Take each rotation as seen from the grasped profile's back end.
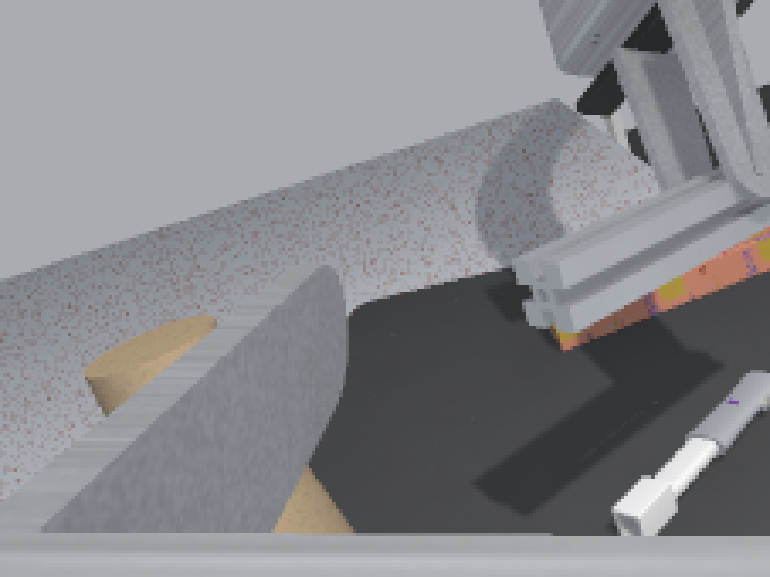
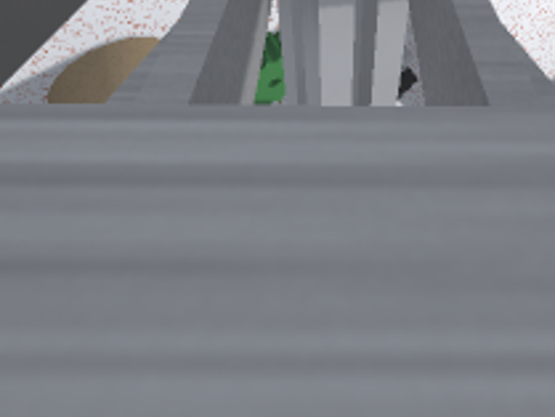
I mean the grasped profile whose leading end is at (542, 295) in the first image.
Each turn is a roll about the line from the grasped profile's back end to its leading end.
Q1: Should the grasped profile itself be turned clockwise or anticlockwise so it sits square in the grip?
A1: Clockwise
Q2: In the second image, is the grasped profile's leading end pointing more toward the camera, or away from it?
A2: Away
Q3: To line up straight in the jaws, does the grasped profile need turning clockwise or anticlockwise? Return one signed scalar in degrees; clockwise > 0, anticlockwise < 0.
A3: +30
